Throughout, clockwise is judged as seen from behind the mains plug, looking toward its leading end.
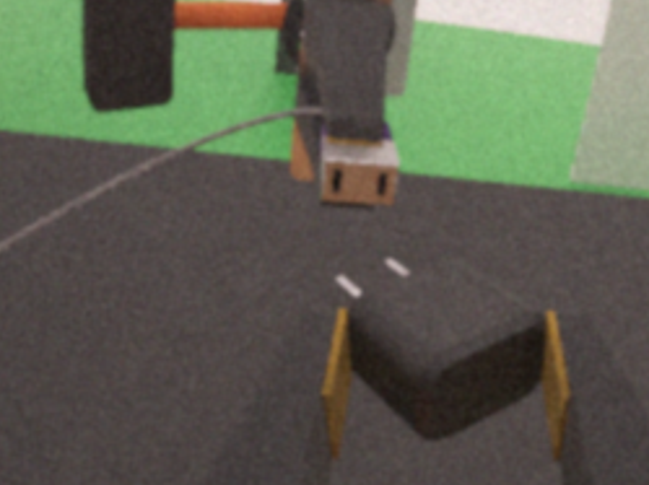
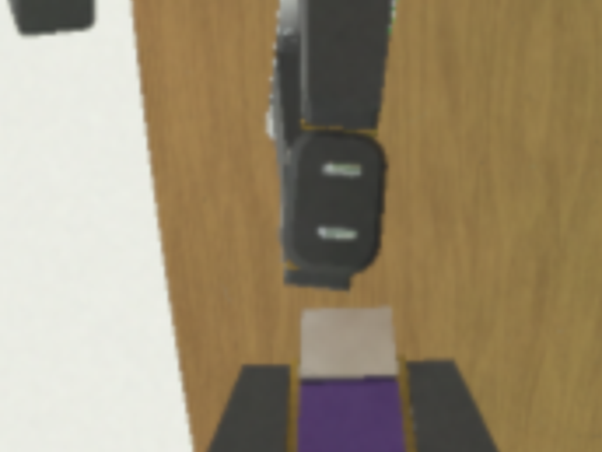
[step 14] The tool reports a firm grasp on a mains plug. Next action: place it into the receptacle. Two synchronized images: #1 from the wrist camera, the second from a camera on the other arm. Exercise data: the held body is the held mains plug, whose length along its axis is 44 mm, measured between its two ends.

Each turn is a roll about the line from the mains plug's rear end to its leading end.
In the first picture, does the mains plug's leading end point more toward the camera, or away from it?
Away
